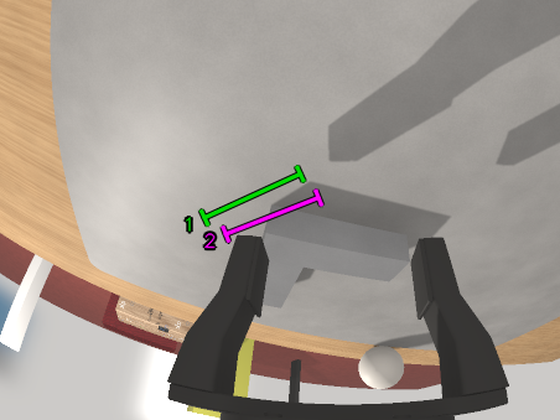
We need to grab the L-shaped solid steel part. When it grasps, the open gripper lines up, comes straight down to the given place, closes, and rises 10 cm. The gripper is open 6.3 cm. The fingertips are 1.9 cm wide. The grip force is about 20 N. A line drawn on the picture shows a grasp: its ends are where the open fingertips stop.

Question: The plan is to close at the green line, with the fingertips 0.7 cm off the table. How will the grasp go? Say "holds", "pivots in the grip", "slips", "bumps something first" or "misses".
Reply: misses
